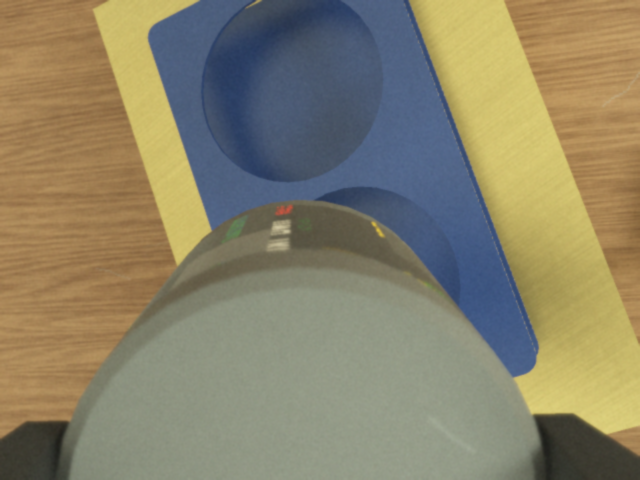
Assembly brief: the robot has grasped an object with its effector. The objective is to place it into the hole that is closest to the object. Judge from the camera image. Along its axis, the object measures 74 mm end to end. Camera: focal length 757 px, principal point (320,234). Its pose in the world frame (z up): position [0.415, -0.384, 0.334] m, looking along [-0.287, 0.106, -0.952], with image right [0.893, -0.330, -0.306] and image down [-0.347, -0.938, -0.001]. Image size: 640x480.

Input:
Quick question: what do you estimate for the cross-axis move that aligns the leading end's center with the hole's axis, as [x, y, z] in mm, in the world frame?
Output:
[-7.3, 8.9, 0.0]
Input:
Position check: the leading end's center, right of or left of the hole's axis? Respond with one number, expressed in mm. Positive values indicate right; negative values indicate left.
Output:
9.9
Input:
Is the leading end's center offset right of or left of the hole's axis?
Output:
Right
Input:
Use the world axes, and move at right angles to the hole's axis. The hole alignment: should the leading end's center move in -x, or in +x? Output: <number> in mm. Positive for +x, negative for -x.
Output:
-7.3
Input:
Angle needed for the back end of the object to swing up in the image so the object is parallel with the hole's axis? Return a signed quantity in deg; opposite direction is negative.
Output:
9
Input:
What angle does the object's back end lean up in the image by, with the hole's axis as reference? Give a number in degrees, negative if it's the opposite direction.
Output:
-9
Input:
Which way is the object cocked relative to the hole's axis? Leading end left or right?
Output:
Left
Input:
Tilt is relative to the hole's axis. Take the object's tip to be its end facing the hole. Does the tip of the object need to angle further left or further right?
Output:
Further right
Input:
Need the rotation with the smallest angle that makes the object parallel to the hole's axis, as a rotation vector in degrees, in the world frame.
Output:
[-16, -15, 0]
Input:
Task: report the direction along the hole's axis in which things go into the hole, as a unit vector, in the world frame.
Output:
[0.00, 0.00, -1.00]
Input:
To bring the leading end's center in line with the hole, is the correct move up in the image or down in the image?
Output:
Up
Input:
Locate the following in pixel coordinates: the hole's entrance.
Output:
(359,286)
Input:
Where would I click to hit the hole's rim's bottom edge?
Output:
(359,385)
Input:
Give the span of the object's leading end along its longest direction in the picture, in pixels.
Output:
264 px
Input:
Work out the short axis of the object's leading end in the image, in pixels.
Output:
252 px
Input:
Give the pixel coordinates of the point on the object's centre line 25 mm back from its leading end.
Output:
(302,378)
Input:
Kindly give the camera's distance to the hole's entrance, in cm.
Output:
25.3 cm
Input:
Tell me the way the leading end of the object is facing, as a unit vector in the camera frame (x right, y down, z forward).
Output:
[-0.03, -0.16, 0.99]
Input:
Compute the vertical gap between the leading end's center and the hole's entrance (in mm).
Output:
87.0 mm
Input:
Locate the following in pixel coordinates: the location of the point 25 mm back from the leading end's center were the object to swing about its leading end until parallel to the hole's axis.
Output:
(258,356)
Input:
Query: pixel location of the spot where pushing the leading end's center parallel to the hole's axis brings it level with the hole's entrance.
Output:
(388,304)
